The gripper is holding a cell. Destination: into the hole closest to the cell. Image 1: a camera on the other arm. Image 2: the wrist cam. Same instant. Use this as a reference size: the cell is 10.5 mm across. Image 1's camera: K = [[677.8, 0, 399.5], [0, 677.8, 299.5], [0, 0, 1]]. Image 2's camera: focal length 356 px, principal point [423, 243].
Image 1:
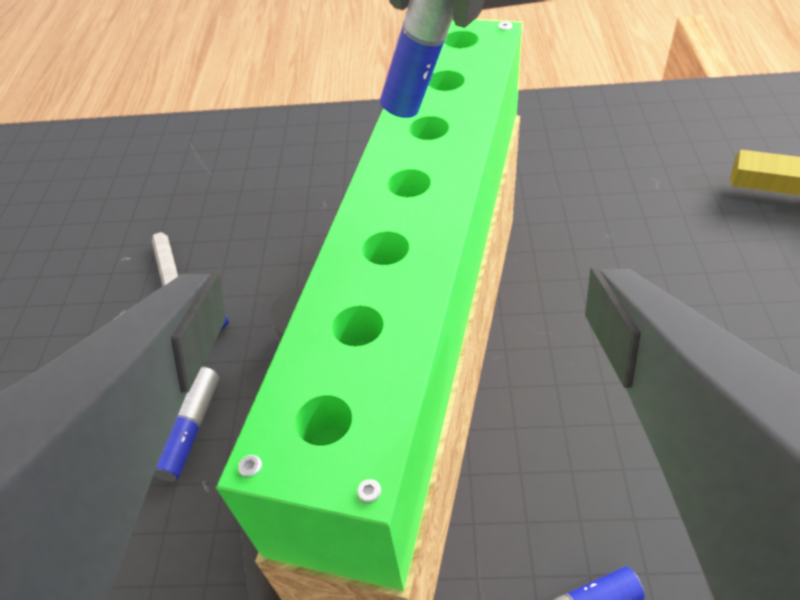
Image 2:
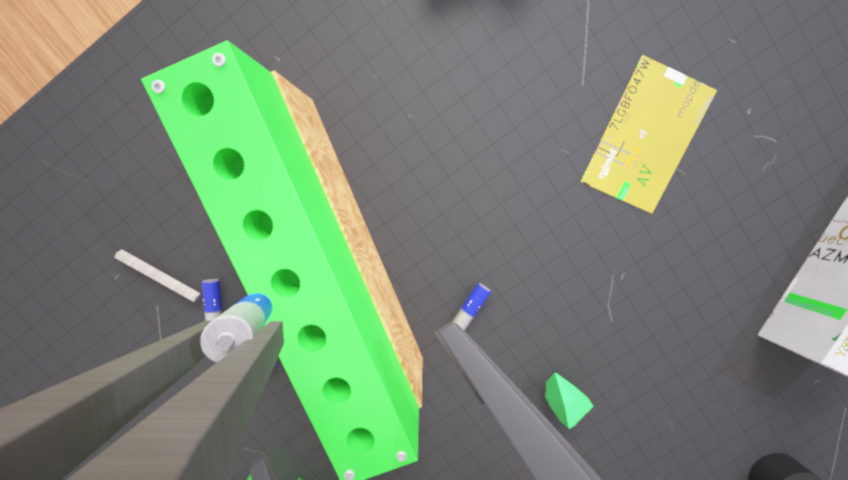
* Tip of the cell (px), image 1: [399, 105]
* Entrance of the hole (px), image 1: [409, 183]
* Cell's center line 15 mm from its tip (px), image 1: [416, 54]
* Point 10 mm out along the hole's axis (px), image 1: [406, 154]
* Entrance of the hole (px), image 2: [285, 283]
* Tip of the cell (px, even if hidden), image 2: [256, 308]
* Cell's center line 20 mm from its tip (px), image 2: [245, 319]
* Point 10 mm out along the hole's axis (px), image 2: [275, 290]
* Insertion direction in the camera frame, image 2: [0.00, -0.16, 0.99]
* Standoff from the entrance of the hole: 26.5 mm
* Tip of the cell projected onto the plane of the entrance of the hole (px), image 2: [286, 286]
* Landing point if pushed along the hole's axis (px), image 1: [406, 186]
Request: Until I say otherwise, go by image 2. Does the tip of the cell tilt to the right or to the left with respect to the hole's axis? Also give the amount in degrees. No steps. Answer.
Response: Left, 17 degrees
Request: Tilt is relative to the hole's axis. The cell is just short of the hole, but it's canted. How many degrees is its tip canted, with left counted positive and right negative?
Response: +17°
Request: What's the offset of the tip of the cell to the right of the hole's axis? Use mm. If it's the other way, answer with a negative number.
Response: 0.1
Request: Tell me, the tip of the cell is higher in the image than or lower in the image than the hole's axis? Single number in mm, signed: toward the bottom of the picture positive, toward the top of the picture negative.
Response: 1.5
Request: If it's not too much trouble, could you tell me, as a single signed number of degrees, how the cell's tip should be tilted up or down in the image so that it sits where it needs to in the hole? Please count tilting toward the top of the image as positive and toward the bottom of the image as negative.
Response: +10°
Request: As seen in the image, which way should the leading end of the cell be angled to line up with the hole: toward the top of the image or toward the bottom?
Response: top
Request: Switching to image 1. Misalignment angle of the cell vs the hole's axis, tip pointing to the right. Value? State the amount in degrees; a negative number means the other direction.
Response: -20
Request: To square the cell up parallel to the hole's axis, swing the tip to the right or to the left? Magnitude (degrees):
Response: Right, 20 degrees
